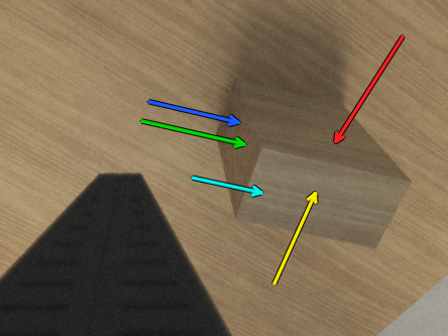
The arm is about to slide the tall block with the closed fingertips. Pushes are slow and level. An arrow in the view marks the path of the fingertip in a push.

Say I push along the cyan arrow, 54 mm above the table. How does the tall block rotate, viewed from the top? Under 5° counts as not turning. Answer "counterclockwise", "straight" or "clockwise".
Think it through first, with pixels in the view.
The push goes from (192, 177) to (261, 192).
In the view, it goes mostly right.
The center of mass is at (297, 154). Projected to the push's height, it's at (306, 171).
The push's line passes below the center of mass.
Pushing right, below the center of mass, turns it counterclockwise.
Answer: counterclockwise
